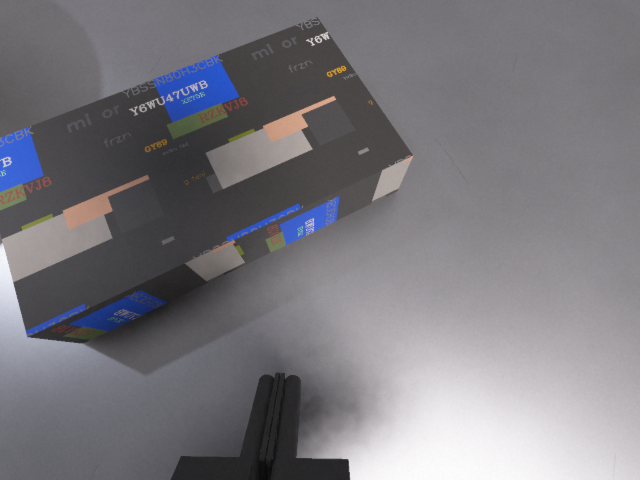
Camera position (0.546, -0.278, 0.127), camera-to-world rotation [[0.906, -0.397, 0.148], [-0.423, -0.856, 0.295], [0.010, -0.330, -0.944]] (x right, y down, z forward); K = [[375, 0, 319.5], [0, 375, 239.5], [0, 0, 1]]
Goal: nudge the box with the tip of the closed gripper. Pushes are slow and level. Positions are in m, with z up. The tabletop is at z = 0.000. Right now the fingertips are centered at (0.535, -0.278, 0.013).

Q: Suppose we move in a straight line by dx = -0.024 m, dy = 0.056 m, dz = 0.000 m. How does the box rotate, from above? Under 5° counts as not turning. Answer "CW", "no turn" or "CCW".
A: CW

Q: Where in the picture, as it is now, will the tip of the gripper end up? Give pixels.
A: (141, 249)
